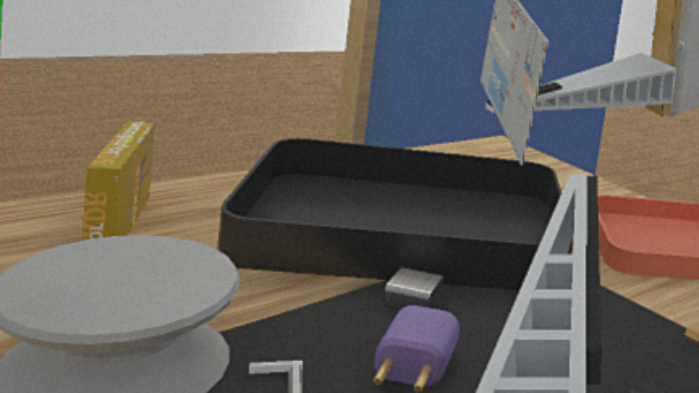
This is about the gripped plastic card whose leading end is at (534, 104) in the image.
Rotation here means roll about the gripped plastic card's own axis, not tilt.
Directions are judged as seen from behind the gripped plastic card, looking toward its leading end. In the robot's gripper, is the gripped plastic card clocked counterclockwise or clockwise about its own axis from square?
counterclockwise

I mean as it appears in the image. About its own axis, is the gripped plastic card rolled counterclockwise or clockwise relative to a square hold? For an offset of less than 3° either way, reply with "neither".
clockwise

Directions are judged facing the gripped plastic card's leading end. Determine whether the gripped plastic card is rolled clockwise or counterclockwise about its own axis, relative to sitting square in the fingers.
clockwise

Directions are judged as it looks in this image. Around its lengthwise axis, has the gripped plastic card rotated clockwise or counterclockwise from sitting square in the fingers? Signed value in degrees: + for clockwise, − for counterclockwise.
7.9
